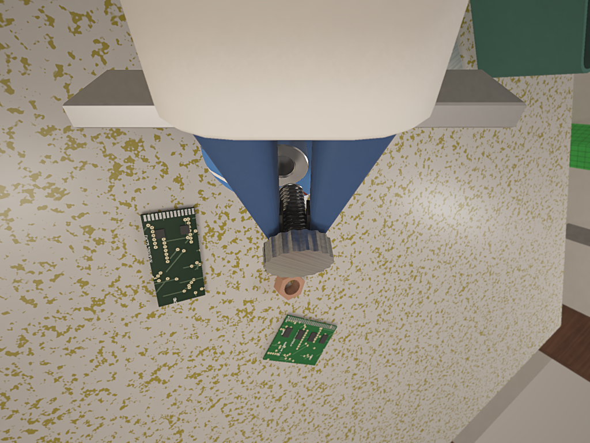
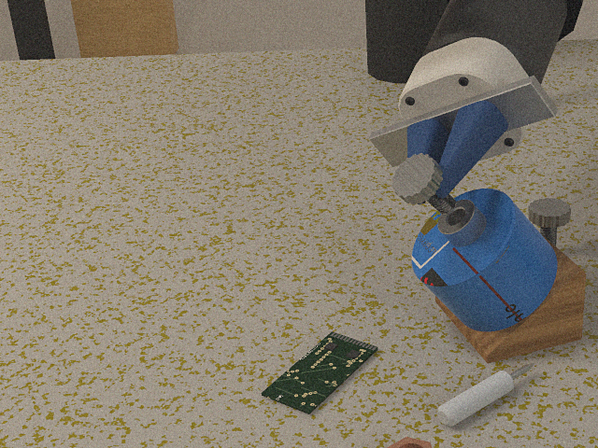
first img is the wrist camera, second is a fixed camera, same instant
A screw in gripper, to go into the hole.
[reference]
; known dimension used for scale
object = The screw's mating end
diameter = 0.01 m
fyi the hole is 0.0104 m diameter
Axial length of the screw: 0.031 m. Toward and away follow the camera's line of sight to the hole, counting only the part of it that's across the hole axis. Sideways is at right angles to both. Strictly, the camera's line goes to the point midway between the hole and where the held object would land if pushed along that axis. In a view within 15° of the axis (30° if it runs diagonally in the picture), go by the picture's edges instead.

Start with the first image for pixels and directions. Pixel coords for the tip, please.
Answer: x=290, y=190

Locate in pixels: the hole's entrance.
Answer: x=281, y=167

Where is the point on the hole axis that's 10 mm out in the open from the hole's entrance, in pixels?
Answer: x=282, y=184

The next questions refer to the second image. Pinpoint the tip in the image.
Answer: x=448, y=206

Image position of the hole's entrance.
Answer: x=455, y=216

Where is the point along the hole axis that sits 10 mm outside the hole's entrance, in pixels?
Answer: x=444, y=204

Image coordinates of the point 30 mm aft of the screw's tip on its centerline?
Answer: x=414, y=176

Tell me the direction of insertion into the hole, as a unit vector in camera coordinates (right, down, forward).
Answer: [0.62, 0.59, 0.51]

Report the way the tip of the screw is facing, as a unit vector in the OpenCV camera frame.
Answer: [0.62, 0.47, 0.63]

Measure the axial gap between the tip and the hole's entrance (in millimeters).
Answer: 10.5 mm

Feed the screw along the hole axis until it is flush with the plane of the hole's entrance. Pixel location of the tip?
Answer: x=459, y=219

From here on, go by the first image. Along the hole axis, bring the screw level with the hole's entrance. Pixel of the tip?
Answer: x=289, y=172

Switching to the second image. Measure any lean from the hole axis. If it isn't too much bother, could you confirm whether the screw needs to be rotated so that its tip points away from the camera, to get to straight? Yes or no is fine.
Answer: No

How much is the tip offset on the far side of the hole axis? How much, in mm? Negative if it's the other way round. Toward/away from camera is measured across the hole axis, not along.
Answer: -4.2

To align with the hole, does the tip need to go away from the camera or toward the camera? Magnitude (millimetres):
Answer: Away, 4.2 mm

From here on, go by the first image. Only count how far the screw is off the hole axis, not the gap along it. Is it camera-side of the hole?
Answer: No.

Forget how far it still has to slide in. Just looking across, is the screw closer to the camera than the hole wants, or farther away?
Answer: farther away

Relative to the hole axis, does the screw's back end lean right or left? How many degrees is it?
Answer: Right, 3°
